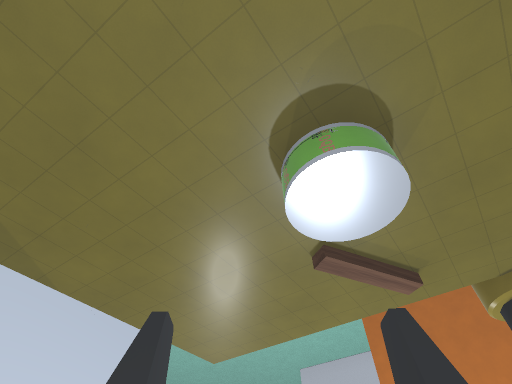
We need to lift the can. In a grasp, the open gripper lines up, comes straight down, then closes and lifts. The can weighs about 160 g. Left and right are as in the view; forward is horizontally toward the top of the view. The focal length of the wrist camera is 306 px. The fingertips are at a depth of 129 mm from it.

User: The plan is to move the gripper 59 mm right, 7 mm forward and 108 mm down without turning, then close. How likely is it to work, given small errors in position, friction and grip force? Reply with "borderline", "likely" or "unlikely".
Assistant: borderline

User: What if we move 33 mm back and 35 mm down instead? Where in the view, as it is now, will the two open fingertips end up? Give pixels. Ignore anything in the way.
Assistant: [193, 286] and [348, 284]

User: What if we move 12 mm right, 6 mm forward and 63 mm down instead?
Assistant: [212, 204] and [371, 202]

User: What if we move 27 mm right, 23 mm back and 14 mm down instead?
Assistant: [237, 313] and [415, 310]

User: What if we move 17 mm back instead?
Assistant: [177, 336] and [374, 333]

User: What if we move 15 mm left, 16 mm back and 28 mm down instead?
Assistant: [157, 281] and [329, 279]

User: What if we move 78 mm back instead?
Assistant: [195, 382] and [348, 380]

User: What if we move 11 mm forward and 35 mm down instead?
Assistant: [180, 237] and [367, 235]

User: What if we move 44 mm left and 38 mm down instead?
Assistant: [99, 247] and [275, 245]
